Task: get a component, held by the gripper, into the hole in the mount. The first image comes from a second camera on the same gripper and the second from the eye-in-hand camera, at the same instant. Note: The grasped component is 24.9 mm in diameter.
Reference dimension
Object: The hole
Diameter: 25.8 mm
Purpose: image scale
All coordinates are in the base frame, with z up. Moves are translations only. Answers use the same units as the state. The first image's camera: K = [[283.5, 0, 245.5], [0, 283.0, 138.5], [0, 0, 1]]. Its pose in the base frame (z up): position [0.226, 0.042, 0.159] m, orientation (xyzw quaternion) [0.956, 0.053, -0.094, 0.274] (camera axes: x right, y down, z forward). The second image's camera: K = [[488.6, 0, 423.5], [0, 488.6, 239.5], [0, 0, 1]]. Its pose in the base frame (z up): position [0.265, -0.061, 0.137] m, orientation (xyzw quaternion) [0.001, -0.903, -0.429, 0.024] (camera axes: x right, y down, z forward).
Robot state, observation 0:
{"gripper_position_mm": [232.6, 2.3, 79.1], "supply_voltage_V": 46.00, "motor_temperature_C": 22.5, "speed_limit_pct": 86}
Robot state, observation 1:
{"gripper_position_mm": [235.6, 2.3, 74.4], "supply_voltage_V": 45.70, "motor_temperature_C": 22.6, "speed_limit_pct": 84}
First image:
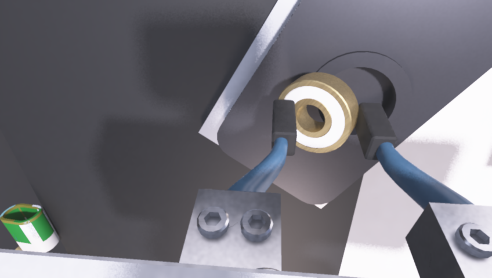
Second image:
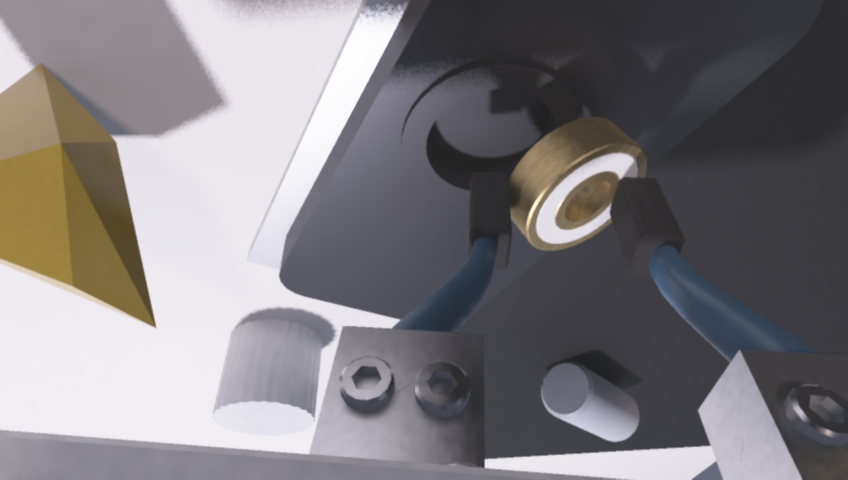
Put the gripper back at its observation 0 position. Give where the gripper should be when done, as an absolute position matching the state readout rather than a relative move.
[232.6, 2.3, 79.1]

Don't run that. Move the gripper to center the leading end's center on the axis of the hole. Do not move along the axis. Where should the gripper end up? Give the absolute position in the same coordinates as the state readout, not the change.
[248.0, 2.3, 74.4]
